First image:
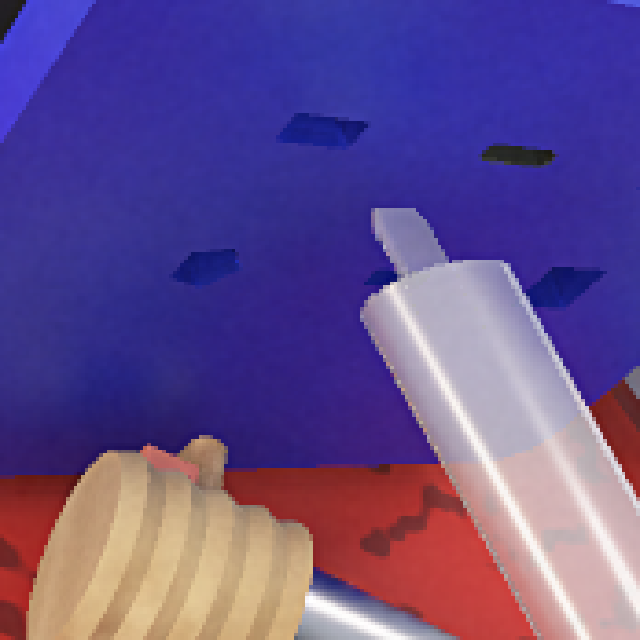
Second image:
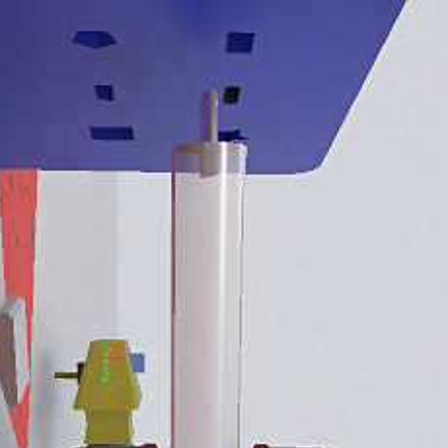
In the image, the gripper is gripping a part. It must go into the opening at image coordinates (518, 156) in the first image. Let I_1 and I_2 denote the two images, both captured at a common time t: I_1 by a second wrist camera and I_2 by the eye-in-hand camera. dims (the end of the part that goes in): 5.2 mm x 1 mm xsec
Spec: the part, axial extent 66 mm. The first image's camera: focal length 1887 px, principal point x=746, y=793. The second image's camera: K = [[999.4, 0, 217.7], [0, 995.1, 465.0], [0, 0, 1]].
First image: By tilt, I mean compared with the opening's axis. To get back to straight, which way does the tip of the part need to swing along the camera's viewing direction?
Away from the camera
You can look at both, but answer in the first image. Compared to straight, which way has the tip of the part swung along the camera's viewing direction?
Toward the camera
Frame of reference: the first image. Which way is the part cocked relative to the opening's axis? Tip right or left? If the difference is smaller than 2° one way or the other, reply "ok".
Left
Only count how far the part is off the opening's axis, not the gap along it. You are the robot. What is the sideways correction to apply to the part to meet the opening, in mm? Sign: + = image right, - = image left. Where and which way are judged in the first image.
+8.8 mm
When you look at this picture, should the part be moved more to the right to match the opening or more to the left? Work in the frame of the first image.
right
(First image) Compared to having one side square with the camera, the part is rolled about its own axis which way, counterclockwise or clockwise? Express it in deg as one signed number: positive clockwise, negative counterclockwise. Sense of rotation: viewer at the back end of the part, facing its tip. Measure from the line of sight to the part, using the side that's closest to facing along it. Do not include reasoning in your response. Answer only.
-32
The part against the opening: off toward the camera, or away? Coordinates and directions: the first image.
toward the camera
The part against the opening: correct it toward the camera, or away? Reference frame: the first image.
away
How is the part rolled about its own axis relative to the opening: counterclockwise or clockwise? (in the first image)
Clockwise
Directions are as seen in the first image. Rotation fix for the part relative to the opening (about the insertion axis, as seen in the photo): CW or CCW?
CCW
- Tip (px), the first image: x=392, y=211
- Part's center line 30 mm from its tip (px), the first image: x=622, y=628
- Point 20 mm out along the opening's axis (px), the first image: x=625, y=428
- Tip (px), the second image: x=208, y=92
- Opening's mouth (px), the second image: x=231, y=95
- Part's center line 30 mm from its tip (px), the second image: x=205, y=364
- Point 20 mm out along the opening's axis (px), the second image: x=230, y=263
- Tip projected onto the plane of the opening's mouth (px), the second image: x=209, y=64
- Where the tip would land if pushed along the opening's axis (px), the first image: x=376, y=169
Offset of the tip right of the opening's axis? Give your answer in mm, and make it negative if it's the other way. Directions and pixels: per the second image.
-2.6
